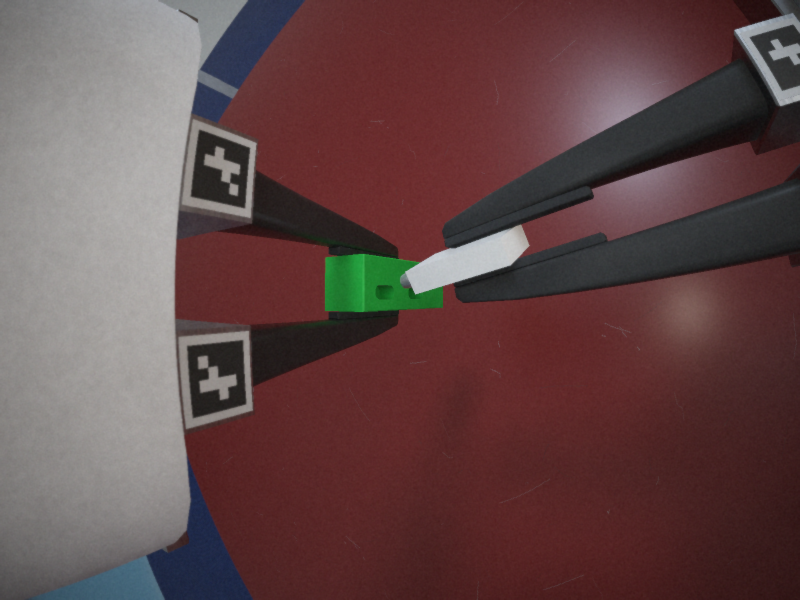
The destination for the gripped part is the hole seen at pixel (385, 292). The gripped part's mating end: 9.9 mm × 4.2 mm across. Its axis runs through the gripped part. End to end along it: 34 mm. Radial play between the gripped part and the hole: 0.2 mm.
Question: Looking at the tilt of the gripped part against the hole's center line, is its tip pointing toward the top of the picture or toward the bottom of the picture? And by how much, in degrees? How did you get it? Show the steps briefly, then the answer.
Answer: Tip at [409, 278]
30 mm back along its center line: [502, 246]
If it were straight, that would be at [511, 275]
The difference has a component of 28.3 px toward the top of the picture
At about 4.07 px/mm, that's 28.3 / 4.07 = 7.0 mm
Its rear end leans asin(7.0 / 30) = 13° that way, so its tip points toward the bottom of the picture
So: 13° down

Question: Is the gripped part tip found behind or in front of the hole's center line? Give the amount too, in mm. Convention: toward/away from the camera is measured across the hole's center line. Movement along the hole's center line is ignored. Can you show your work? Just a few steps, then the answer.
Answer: Tip at [409, 278], hole at [385, 292]
Gap along the axis ≈ 13.0 mm
Pushed straight in, it lands at [373, 279]
Its miss has a component of 11.0 px toward the viewer
Scale that way ≈ 1.91 px/mm
Offset = 11.0 / 1.91 = 5.8 mm
So: 5.8 mm in front

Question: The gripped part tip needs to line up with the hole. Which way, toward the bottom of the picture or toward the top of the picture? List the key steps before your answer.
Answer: Tip at [409, 278], hole at [385, 292]
Gap along the axis ≈ 13.0 mm
Pushed straight in, it lands at [373, 279]
Its miss has a component of 12.8 px toward the top of the picture
Scale that way ≈ 3.21 px/mm
Offset = 12.8 / 3.21 = 4.0 mm
So: Down

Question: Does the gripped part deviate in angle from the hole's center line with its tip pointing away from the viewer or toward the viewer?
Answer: Away

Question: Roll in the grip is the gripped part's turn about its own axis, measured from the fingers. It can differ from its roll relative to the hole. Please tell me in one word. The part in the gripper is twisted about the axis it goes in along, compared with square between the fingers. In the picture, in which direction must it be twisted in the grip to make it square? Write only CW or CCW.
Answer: CW

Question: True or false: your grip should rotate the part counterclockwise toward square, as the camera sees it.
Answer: False

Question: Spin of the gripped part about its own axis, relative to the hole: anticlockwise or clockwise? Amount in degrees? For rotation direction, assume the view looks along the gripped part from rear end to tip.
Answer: 22° anticlockwise

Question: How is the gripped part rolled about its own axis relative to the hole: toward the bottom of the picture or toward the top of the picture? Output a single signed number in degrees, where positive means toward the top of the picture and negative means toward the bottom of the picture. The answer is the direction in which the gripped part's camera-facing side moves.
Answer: -22

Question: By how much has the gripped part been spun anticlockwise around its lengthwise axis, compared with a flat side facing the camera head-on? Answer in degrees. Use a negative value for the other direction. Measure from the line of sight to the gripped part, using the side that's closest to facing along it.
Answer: 8

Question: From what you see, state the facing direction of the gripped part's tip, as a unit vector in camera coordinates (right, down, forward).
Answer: [-0.71, 0.23, 0.66]

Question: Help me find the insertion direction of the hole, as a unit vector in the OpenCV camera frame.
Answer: [-0.82, 0.00, 0.57]
